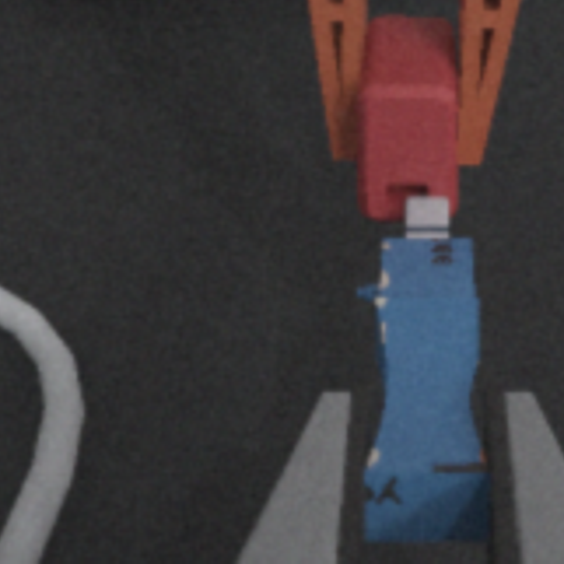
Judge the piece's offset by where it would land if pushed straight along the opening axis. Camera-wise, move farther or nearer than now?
Nearer
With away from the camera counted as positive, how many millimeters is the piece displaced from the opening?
2 mm
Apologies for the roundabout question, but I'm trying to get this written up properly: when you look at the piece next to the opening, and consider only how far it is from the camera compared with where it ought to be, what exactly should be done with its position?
Move it closer to the camera
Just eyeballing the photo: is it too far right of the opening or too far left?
It's too far right.
